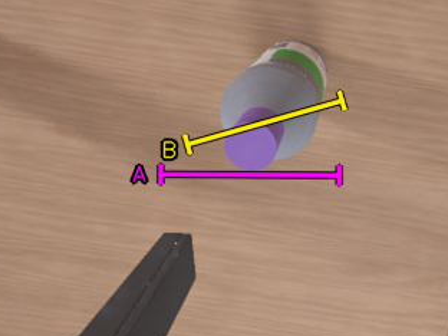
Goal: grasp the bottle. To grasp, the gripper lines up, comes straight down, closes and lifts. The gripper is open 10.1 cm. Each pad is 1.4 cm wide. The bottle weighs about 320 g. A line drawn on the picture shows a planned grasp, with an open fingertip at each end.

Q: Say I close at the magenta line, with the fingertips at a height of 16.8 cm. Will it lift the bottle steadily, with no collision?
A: No.
